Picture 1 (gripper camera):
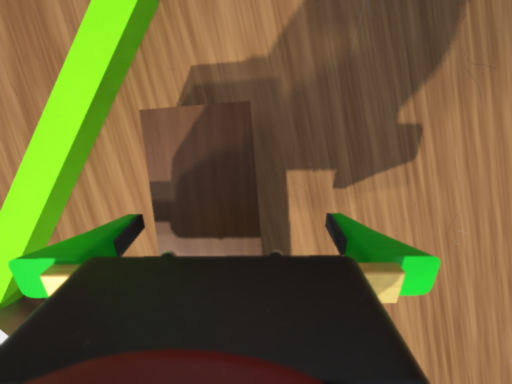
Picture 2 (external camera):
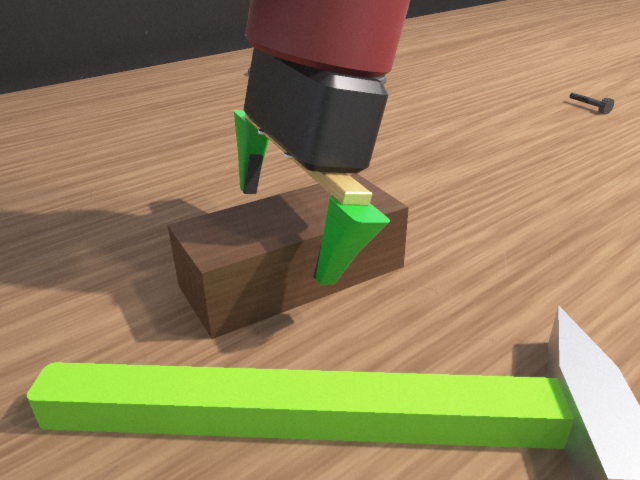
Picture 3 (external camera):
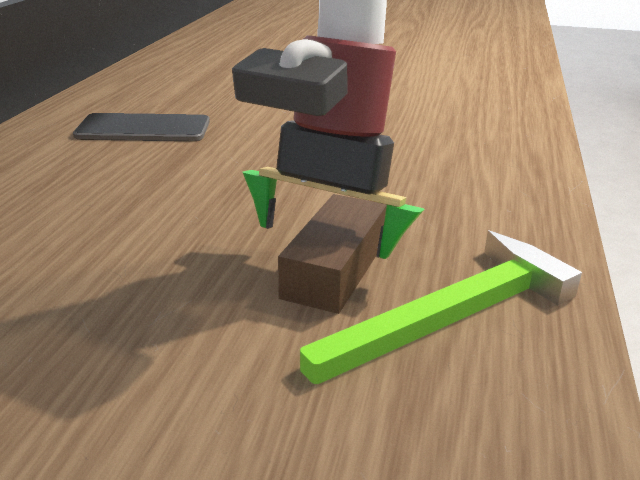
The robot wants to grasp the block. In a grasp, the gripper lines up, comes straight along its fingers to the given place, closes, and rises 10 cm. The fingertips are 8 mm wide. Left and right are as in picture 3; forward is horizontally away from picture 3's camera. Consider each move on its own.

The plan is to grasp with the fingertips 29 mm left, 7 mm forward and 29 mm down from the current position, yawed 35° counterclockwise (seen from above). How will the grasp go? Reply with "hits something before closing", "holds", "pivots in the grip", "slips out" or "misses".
hits something before closing

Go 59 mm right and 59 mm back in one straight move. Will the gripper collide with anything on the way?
Yes

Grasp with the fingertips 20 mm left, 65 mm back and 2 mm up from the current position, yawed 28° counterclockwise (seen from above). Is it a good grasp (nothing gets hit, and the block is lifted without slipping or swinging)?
No.

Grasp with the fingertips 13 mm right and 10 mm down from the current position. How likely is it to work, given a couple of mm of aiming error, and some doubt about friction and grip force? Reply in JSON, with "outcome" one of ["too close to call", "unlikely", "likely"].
{"outcome": "likely"}

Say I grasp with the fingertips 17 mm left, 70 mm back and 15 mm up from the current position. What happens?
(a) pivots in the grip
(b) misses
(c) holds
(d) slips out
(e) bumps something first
b

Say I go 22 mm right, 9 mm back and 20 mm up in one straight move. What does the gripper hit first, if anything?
Nothing

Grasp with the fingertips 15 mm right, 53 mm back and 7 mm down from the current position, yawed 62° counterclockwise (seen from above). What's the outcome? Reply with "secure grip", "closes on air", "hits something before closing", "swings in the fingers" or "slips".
slips

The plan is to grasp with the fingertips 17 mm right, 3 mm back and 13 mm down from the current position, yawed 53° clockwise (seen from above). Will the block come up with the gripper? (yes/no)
no

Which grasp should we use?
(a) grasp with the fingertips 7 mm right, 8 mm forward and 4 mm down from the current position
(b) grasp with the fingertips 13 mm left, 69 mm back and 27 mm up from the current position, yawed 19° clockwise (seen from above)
(a)

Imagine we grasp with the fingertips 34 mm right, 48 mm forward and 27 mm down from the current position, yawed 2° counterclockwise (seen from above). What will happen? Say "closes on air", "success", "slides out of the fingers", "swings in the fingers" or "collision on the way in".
collision on the way in

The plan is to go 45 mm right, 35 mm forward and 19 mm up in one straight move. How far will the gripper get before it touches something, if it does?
All the way
